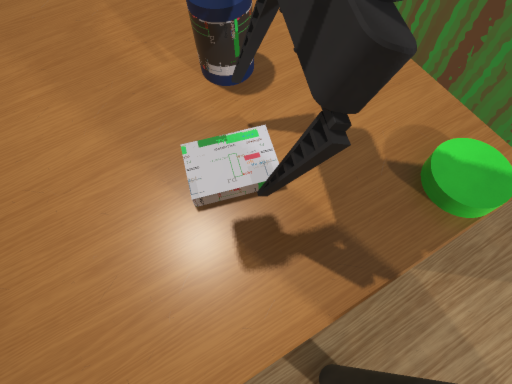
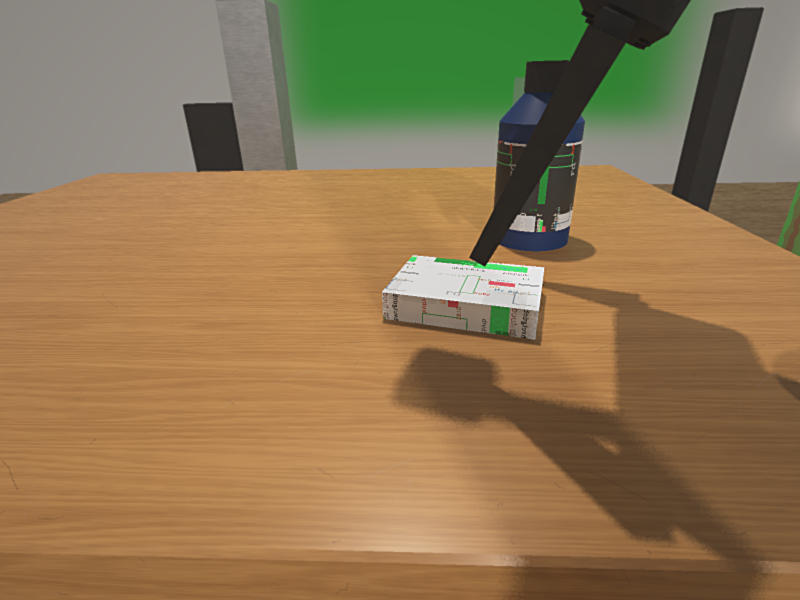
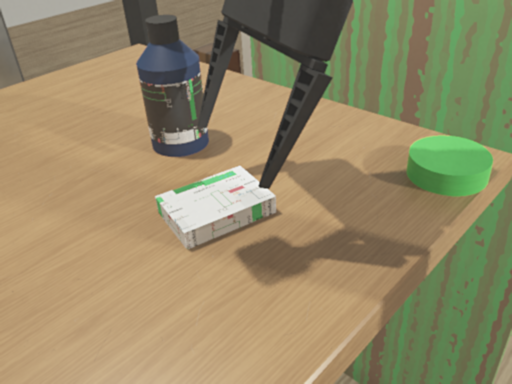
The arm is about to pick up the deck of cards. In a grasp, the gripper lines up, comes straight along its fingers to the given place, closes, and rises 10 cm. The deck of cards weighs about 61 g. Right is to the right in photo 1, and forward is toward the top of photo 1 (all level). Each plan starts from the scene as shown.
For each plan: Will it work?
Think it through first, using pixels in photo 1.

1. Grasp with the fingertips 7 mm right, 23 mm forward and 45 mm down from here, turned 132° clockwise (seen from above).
Open fingertips: (210, 118) and (308, 165)
Their height above the table: 5 mm
Way in: clear.
The fingers overlap it by 14 mm from their tips.
They meet a corner or a slope.
That's too steep for friction to hold.
Answer: No.

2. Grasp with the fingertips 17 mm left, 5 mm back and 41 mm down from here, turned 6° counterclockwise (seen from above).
Open fingertips: (216, 118) and (248, 217)
Their height above the table: 9 mm
Way in: clear.
The fingers overlap it by 10 mm from their tips.
Width at the pads: 57 mm
Once gripped, the pads press on it head-on.
Weight: about 61 g
Center of mass: (231, 164)
The pads can hold that.
Answer: Yes.

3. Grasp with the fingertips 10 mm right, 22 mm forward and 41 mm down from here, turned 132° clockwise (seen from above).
Open fingertips: (212, 116) and (312, 163)
Their height above the table: 9 mm
Way in: clear.
The fingers overlap it by 10 mm from their tips.
They meet a corner or a slope.
That's too steep for friction to hold.
Answer: No.
